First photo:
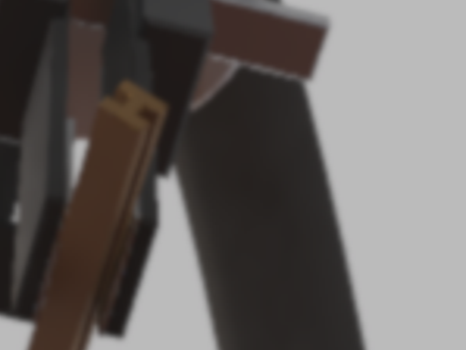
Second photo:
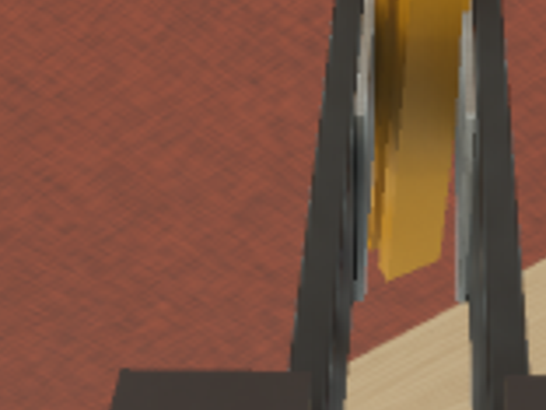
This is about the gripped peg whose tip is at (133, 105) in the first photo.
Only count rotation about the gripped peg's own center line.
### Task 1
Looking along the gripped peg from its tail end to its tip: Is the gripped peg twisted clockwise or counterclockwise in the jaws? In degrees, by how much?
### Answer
Counterclockwise, 28°

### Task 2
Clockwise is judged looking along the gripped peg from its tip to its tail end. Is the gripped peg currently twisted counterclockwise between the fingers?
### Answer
No

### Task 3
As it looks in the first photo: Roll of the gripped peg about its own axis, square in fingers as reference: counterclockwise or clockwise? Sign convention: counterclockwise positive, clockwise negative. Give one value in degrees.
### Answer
-28
